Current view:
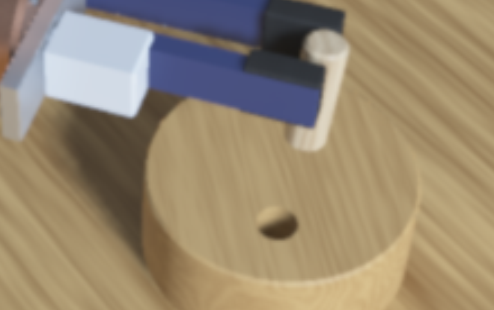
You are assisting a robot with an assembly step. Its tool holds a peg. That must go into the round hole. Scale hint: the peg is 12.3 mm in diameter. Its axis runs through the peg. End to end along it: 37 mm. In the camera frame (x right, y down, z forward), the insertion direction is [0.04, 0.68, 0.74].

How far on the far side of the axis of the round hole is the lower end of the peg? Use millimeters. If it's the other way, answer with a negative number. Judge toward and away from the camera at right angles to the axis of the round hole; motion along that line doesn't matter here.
3

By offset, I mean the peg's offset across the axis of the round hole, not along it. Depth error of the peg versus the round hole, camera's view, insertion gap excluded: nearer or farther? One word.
farther

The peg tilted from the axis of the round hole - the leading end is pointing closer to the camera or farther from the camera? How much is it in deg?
Closer, 5 deg

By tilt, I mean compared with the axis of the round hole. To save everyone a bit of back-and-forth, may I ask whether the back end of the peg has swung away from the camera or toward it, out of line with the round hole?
Away
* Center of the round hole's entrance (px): (277, 223)
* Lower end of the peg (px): (304, 138)
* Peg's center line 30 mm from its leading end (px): (323, 61)
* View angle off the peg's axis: 46 deg
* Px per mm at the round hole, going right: 3.3
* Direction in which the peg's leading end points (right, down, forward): [-0.06, 0.72, 0.69]
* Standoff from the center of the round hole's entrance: 37 mm
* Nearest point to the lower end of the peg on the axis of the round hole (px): (286, 143)
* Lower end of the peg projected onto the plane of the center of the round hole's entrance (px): (294, 218)
